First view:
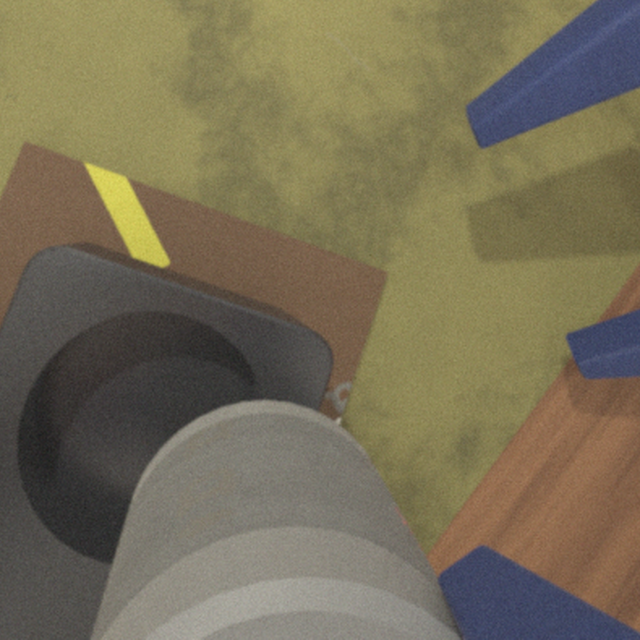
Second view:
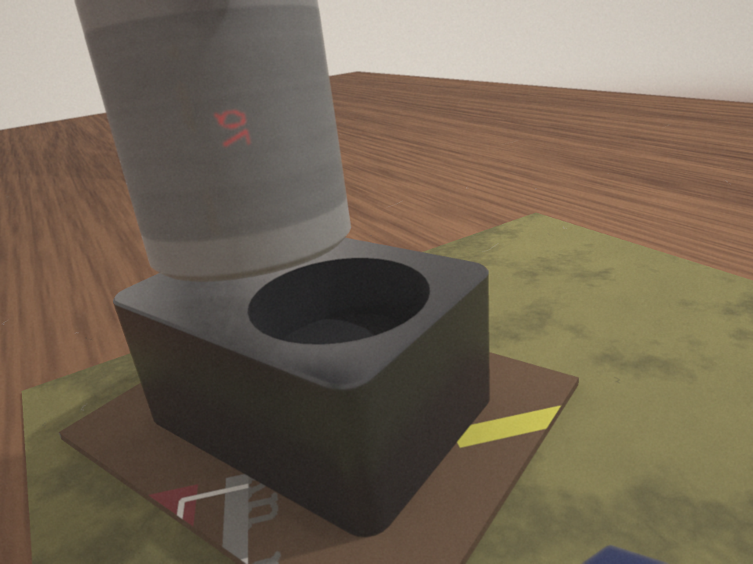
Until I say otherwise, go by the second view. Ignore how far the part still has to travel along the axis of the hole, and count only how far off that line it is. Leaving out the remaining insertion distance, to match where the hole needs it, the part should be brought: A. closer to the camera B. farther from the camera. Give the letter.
B
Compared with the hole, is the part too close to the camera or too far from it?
Too close
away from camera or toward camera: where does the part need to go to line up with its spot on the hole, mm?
away from camera, 13.7 mm
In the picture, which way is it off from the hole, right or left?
left
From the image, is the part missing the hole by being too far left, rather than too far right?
Yes
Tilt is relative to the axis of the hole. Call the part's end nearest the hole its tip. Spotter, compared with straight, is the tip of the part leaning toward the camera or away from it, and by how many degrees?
Toward the camera, 5°
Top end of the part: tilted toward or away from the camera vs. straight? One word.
away
